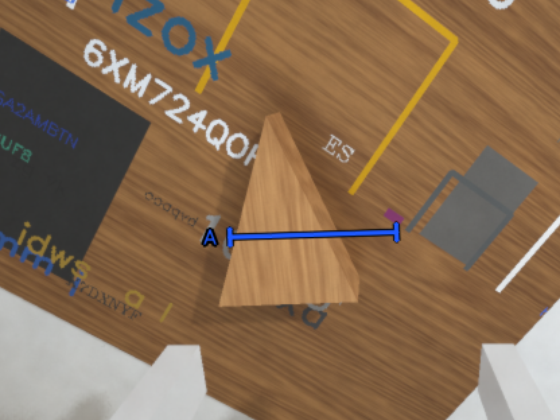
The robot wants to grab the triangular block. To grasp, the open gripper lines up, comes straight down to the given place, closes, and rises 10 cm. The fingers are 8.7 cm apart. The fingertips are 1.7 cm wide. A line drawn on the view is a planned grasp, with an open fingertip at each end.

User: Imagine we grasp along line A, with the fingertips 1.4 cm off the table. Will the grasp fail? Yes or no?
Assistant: No
